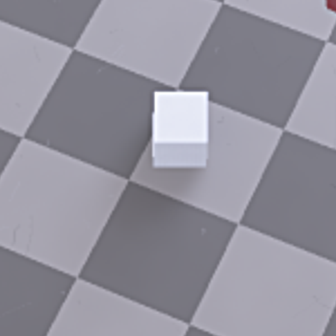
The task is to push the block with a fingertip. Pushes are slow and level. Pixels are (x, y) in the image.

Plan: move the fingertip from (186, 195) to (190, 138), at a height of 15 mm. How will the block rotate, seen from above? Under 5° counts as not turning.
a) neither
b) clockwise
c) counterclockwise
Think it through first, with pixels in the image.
In the image, it goes mostly up.
The center of mass is at (180, 129). Projected to the push's height, it's at (180, 124).
The push's line passes right of the center of mass.
Pushing up, right of the center of mass, turns it counterclockwise.
Answer: c
